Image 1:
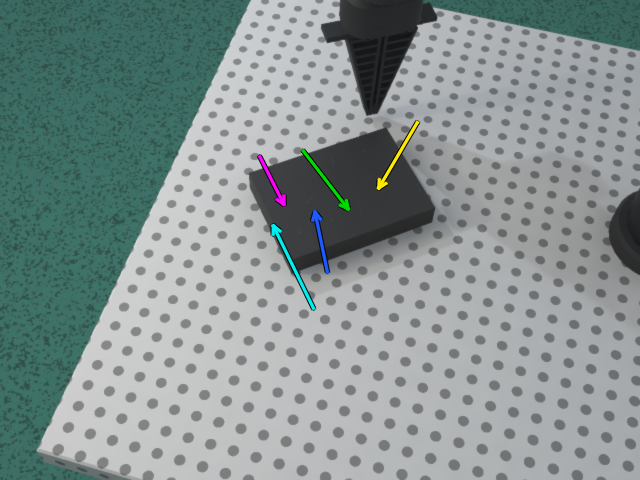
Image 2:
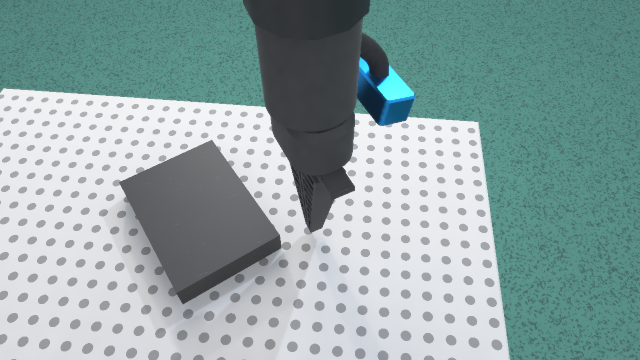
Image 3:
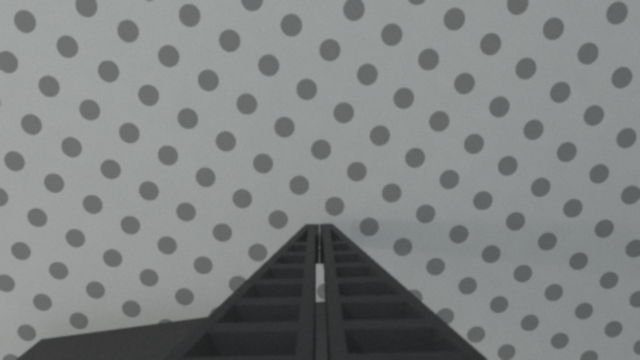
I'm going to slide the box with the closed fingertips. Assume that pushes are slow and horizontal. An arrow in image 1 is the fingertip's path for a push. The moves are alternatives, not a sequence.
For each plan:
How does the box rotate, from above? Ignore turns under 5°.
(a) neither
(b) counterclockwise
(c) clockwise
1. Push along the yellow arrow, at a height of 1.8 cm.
c
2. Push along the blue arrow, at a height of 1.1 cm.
c
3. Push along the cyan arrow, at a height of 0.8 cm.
c
